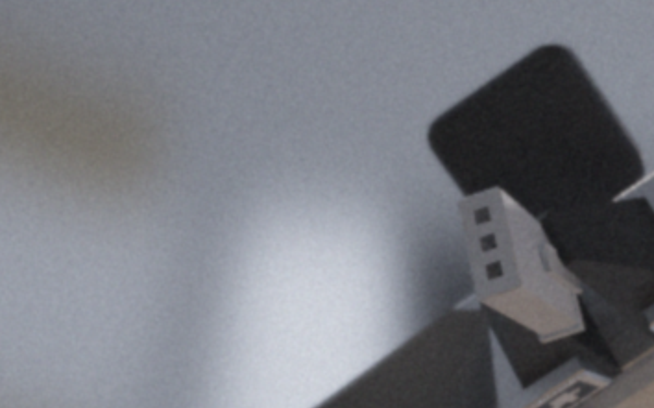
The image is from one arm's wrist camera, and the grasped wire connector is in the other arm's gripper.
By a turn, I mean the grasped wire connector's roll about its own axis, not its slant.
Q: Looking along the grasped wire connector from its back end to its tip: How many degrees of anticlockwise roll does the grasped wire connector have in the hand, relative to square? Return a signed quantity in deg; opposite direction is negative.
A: 15.3
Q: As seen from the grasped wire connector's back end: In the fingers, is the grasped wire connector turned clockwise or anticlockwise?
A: anticlockwise
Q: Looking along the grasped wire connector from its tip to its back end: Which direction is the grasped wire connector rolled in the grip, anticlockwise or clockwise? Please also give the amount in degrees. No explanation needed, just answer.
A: clockwise, 15.3 deg
